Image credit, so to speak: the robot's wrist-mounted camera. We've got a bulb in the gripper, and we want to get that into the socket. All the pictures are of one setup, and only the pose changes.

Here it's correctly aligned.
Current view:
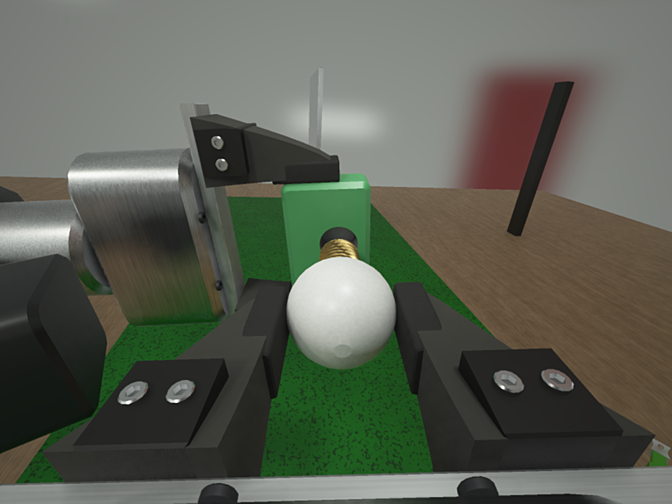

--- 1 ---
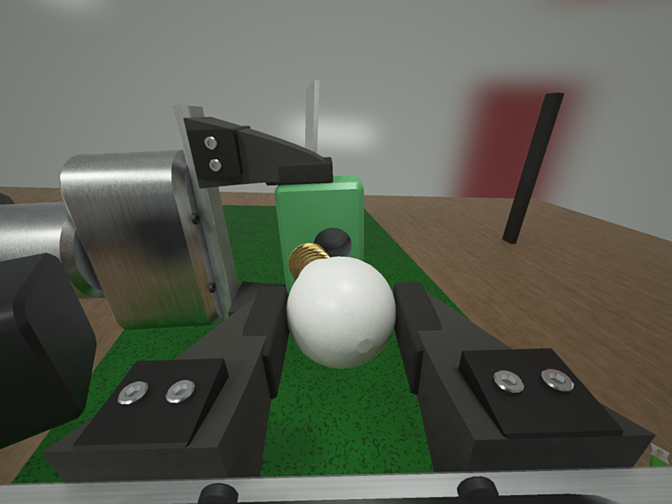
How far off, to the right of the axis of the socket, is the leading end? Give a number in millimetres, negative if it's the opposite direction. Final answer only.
-11
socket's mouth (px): (332, 245)
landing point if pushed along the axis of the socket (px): (309, 247)
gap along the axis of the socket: 13 mm

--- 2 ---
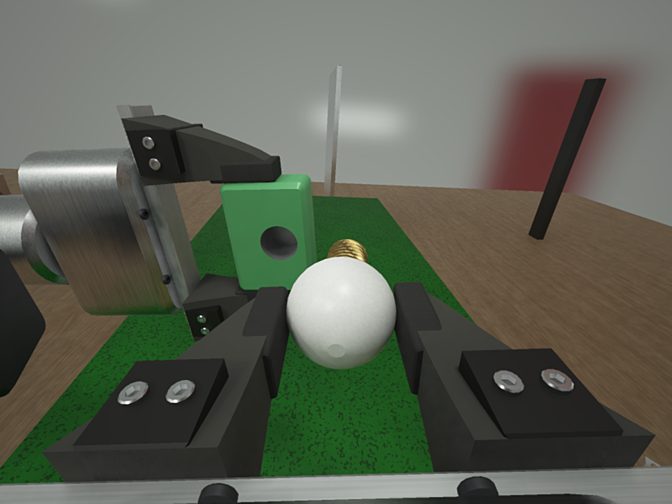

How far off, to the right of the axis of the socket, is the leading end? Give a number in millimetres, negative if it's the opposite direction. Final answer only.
31
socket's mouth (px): (278, 243)
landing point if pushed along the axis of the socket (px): (348, 244)
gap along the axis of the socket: 12 mm

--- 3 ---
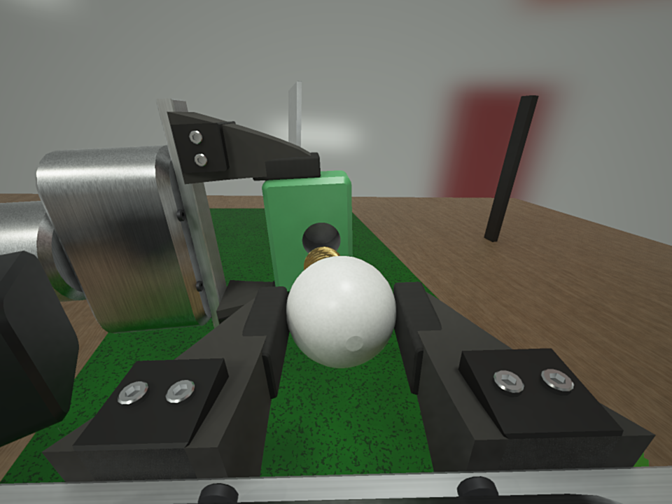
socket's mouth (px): (321, 240)
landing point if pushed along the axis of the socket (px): (321, 251)
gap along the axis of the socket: 13 mm

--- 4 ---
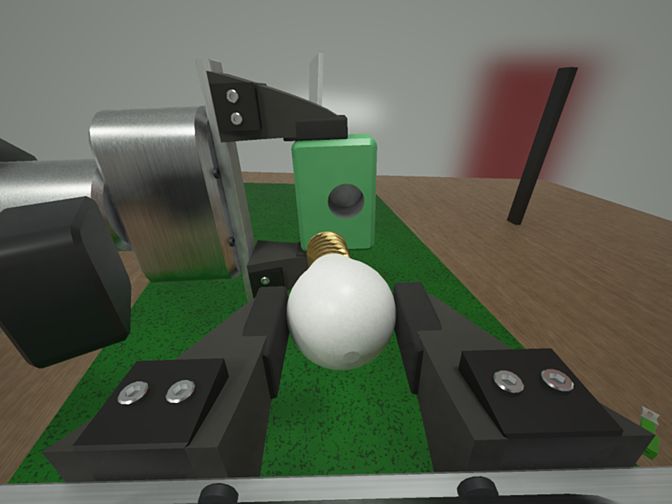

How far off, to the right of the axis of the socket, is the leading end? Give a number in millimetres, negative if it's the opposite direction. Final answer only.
-9
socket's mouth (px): (346, 201)
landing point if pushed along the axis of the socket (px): (327, 221)
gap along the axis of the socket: 28 mm

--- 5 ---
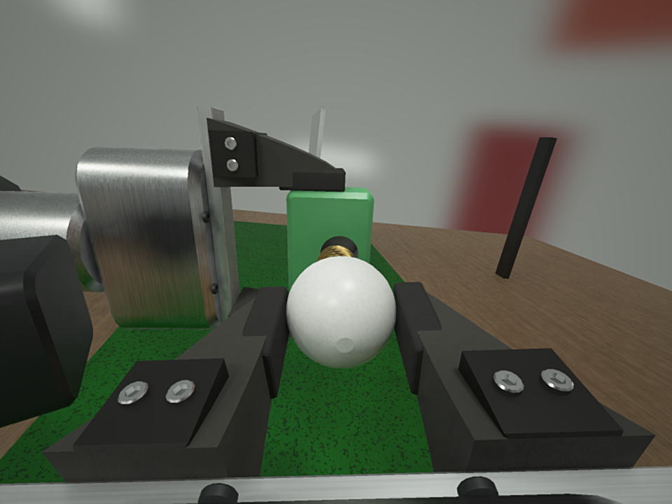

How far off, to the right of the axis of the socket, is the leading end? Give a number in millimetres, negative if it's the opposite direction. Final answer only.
-2
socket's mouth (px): (339, 254)
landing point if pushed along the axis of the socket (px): (335, 254)
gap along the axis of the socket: 10 mm

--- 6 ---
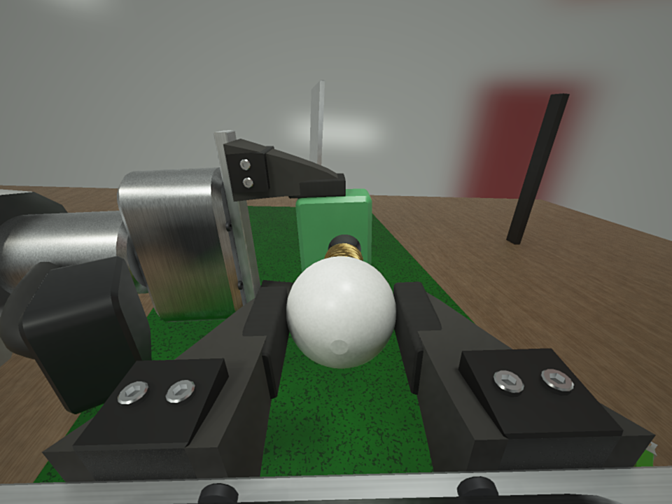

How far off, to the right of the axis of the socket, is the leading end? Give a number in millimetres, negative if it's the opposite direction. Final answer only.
-1
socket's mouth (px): (344, 249)
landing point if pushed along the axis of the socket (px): (341, 234)
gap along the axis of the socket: 30 mm

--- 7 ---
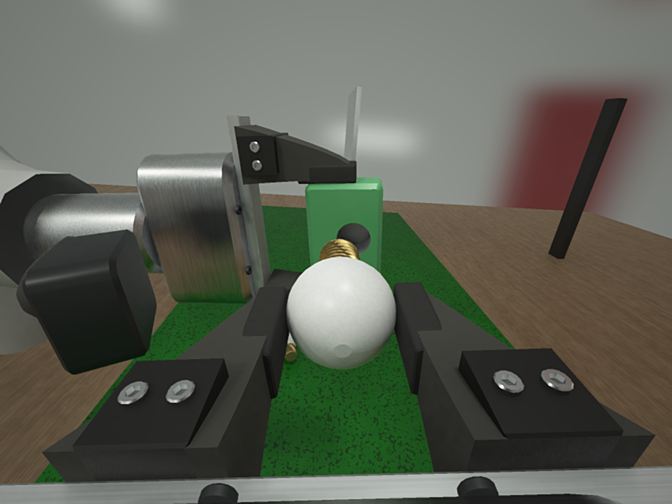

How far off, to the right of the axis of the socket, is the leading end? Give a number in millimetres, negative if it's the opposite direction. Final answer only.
-5
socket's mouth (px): (353, 239)
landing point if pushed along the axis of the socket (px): (344, 232)
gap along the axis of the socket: 29 mm
